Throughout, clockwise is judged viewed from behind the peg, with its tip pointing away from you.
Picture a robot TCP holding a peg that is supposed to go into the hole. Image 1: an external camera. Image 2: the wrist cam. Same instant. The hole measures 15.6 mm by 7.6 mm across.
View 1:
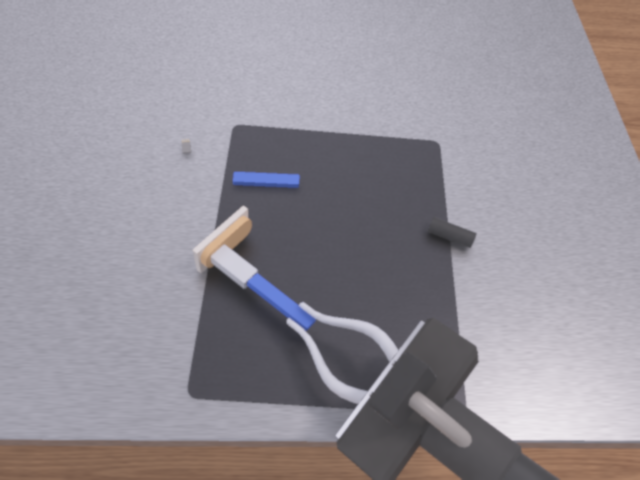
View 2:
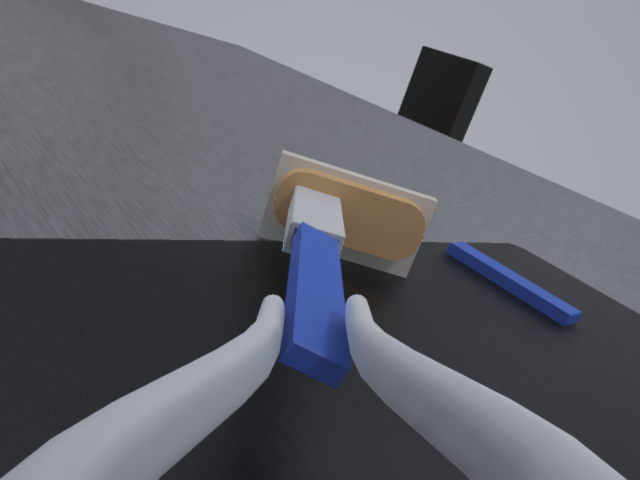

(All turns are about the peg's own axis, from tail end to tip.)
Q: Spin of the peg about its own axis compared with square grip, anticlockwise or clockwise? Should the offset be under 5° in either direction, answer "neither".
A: clockwise
